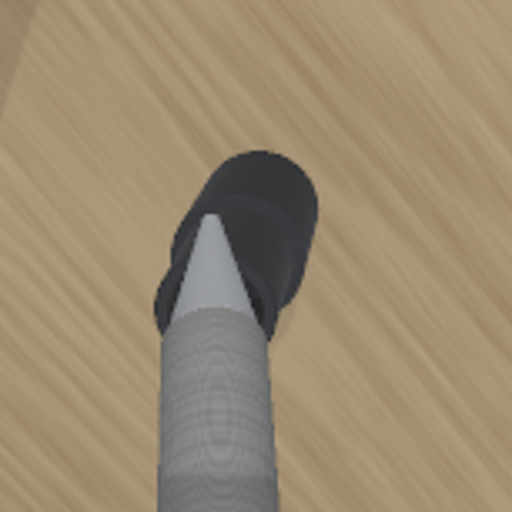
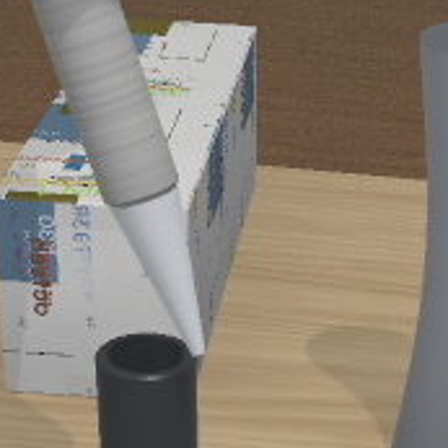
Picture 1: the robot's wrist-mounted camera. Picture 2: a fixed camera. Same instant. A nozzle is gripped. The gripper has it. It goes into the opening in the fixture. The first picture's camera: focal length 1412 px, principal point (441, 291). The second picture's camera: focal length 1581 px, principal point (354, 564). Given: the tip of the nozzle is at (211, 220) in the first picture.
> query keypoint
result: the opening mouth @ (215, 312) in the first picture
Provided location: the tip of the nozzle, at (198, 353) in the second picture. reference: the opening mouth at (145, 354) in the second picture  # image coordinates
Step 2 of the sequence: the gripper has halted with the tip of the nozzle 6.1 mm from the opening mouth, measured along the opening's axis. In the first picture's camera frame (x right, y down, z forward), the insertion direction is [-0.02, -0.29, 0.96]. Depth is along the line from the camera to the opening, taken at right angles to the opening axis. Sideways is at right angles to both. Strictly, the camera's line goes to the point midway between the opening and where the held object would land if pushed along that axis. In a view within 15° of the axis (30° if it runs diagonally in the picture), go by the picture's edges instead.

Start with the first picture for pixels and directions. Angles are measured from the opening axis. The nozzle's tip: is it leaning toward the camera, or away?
toward

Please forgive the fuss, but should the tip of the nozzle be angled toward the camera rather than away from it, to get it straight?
No

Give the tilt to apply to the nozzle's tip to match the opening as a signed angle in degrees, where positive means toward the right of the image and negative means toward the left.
+15°

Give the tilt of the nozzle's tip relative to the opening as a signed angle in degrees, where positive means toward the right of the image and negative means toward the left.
-15°

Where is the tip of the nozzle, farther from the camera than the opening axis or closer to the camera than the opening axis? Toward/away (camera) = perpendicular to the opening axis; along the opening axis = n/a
closer

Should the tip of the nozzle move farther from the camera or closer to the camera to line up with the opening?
farther
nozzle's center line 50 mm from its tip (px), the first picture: (218, 487)
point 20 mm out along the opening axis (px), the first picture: (194, 361)
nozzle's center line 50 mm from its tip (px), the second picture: (88, 40)
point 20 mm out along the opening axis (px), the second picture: (141, 242)
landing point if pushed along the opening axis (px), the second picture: (199, 387)
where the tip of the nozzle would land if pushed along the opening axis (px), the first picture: (217, 209)

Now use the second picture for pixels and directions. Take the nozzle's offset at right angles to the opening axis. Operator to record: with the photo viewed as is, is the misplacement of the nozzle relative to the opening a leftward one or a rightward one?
Rightward

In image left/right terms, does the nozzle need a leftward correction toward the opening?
Yes
